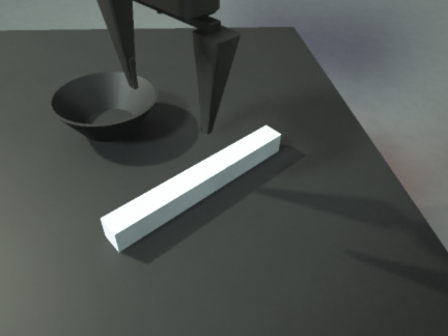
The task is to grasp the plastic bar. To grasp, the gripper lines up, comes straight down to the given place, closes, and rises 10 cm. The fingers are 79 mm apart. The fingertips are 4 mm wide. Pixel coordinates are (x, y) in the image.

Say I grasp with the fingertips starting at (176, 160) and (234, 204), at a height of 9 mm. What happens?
It's held firmly, and lifts cleanly.
